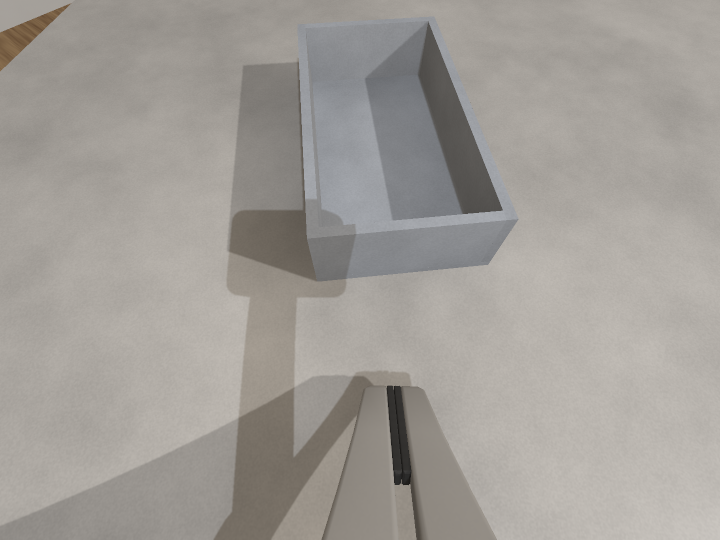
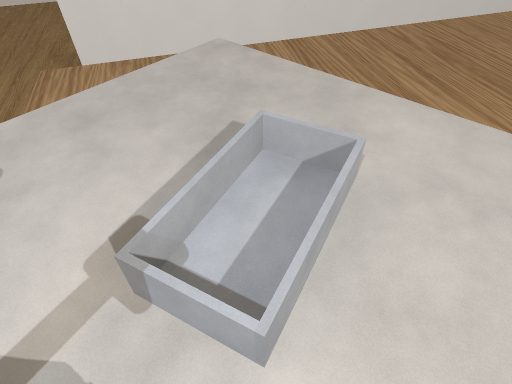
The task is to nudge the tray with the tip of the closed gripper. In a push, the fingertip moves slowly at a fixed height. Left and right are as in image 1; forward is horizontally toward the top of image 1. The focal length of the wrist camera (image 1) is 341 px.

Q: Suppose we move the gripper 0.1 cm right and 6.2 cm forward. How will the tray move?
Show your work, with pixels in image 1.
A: The push goes from [393, 390] to [387, 225].
In image 1, it goes mostly up.
The center of mass is at [382, 140].
The push's line passes through the center of mass.
Pushing up, through the center of mass, slides it with almost no turn.
Answer: It slides along with almost no turn.
